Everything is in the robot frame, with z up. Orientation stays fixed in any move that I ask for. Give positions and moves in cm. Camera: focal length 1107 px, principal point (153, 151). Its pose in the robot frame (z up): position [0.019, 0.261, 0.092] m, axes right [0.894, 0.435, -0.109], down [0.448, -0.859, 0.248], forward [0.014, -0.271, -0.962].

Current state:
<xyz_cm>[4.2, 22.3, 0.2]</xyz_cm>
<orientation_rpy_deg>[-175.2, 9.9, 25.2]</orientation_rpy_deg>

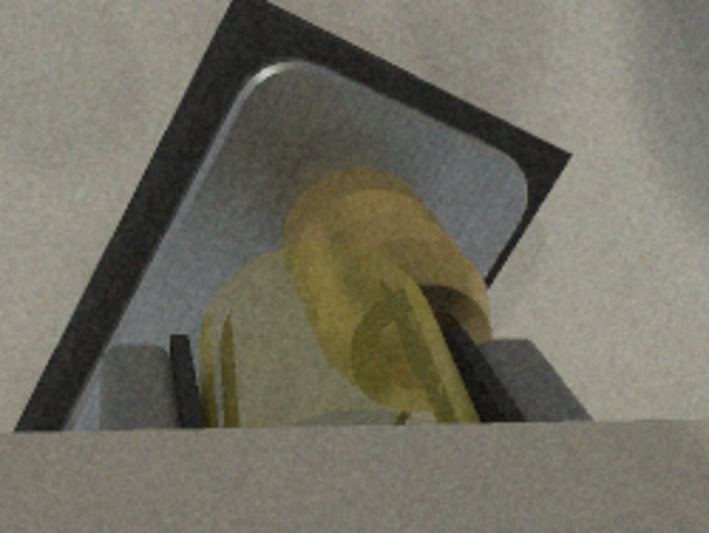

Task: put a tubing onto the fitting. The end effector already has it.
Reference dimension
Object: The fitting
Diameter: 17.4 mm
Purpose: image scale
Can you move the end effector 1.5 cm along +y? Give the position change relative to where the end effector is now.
[0.0, 1.5, 0.0]
